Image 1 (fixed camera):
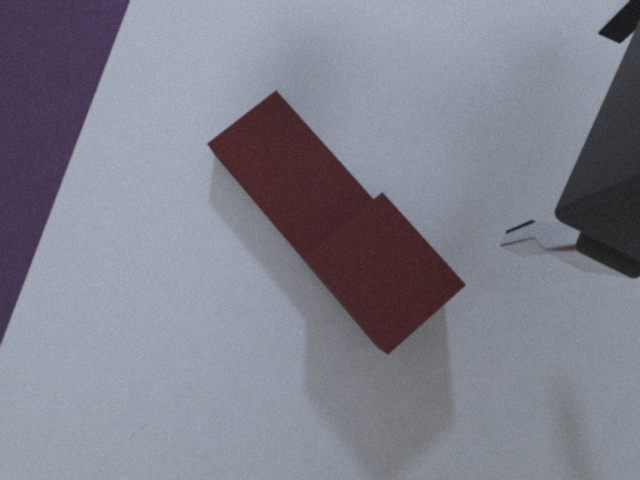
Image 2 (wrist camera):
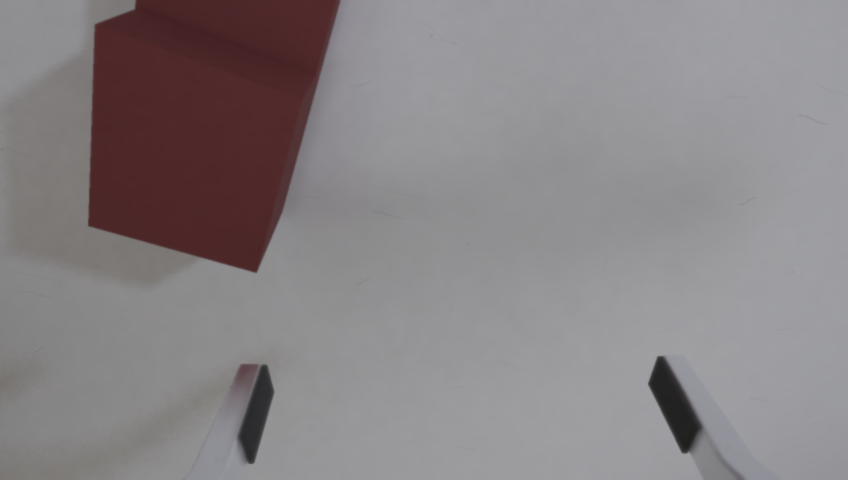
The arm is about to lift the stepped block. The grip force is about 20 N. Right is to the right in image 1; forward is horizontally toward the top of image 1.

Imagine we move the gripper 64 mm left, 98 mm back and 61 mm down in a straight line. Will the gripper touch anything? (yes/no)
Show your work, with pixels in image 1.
Path of the gripper's tip: [565, 133] to [384, 372]
Height above the table: 84 mm to 23 mm
After 114 mm, a finger hits the stepped block at [439, 255].
Answer: yes
